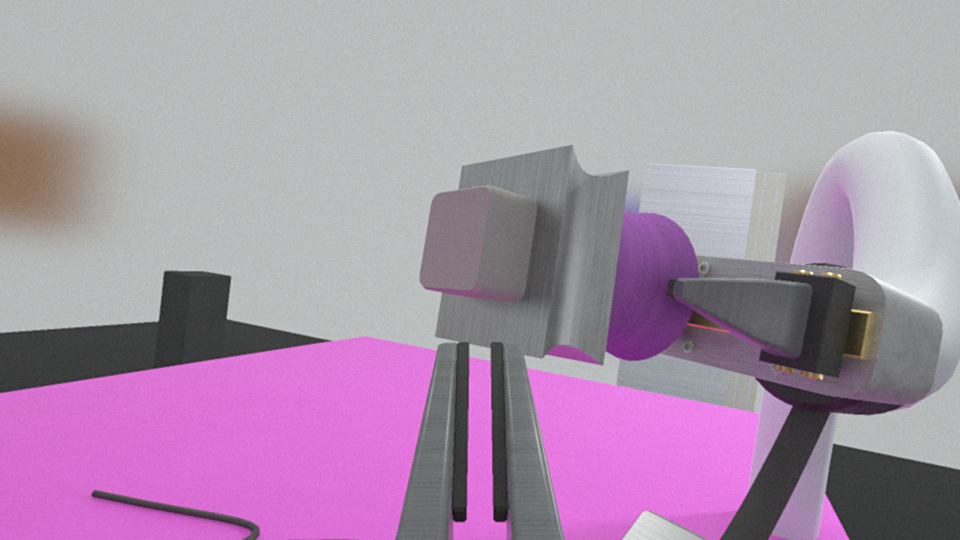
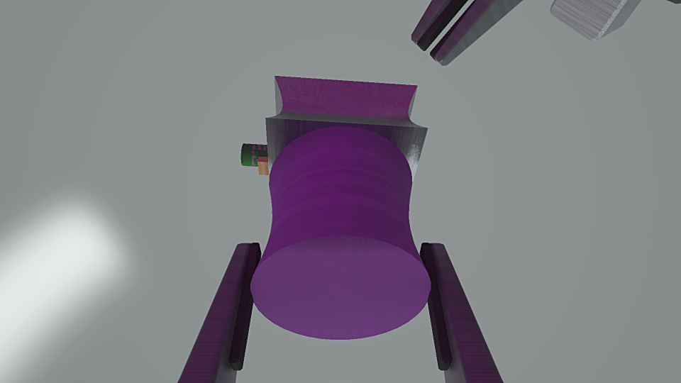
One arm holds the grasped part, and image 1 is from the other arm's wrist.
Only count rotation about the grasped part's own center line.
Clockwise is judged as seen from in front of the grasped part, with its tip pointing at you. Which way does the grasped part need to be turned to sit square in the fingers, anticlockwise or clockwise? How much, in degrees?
4.3° clockwise

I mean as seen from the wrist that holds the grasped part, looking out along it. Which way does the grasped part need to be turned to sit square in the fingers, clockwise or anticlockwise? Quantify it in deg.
4.3° anticlockwise

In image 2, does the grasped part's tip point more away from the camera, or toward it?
Away

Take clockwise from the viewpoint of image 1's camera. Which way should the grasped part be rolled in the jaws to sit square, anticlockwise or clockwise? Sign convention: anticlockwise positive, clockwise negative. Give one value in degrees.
-4.3

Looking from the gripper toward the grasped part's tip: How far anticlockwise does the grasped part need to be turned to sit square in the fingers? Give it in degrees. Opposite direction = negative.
+4.3
